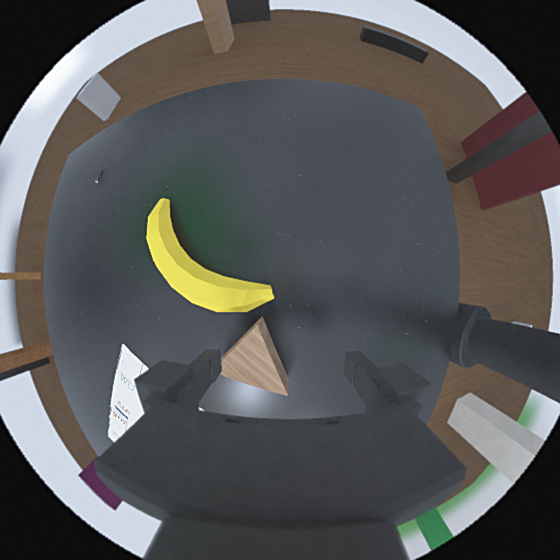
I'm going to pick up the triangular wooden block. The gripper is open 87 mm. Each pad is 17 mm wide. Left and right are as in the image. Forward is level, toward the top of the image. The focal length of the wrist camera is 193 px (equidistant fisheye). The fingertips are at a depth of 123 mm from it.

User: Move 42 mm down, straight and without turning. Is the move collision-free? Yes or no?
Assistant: No

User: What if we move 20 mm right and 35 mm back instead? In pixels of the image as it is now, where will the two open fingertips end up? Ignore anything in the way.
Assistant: [252, 402] and [363, 398]

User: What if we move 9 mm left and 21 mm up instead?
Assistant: [198, 371] and [340, 377]

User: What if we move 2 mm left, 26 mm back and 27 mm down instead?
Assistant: [231, 374] and [331, 376]

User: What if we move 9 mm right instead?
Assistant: [233, 361] and [356, 360]
